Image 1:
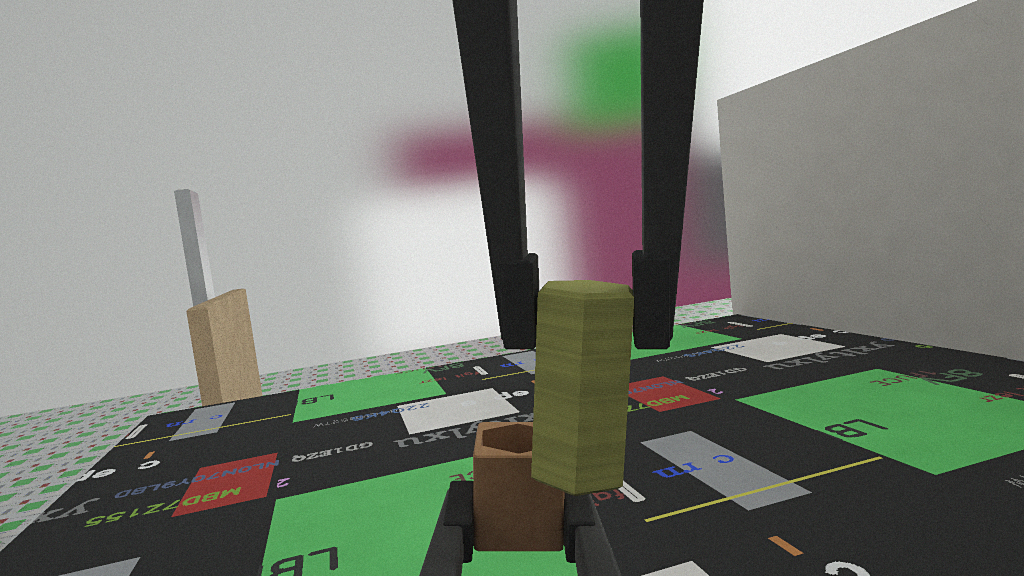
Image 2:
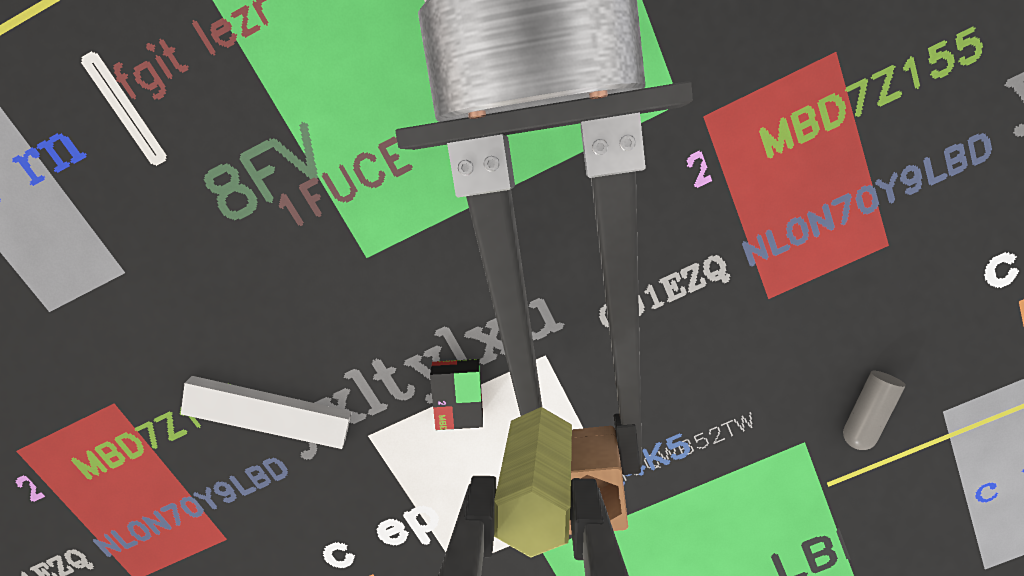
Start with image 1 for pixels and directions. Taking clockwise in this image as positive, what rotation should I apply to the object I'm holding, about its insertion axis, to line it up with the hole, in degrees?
-9°
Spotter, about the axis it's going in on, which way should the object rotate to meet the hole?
Counterclockwise
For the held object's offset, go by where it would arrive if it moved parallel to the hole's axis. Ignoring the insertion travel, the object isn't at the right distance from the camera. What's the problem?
It's too close to the camera.
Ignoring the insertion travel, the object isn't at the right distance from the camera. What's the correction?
Move it farther from the camera.
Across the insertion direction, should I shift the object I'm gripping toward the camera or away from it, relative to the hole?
I should shift it away from the camera.
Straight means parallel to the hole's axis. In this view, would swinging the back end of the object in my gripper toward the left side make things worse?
No
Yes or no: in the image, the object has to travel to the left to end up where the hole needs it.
Yes
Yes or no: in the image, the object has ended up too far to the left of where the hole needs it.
No
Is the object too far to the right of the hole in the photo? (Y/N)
Y
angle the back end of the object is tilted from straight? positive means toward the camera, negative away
+2°
